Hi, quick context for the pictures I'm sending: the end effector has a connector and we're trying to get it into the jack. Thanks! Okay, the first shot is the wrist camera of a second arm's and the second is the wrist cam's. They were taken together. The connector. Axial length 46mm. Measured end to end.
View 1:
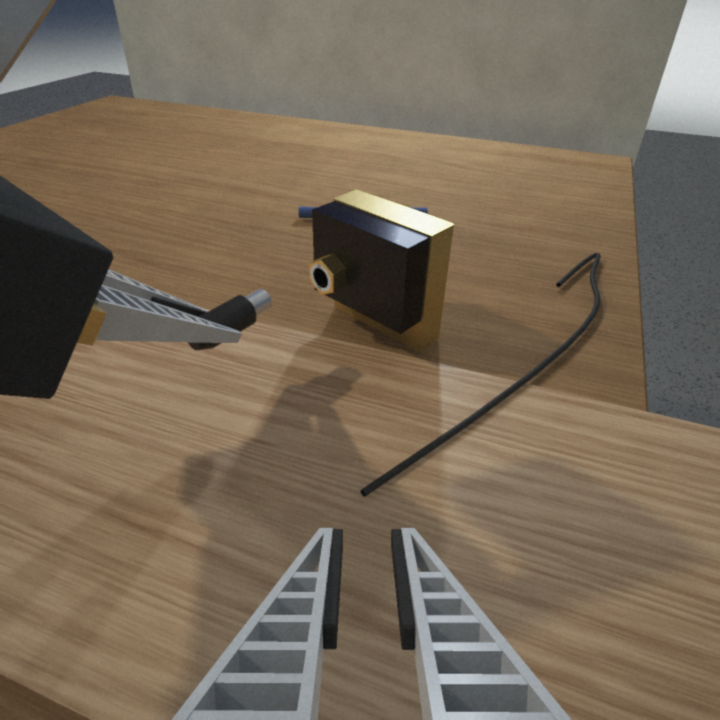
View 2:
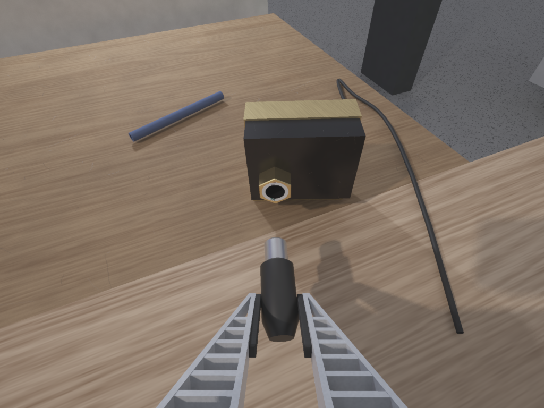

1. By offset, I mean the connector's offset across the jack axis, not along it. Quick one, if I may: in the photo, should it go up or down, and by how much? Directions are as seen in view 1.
Down, 3 mm
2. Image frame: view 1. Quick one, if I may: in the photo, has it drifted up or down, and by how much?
Up, 3 mm
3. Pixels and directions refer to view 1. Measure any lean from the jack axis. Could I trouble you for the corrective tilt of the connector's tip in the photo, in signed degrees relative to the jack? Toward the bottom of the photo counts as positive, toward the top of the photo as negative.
+4°
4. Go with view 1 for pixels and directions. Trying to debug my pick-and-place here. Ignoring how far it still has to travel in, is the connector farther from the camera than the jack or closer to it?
Closer
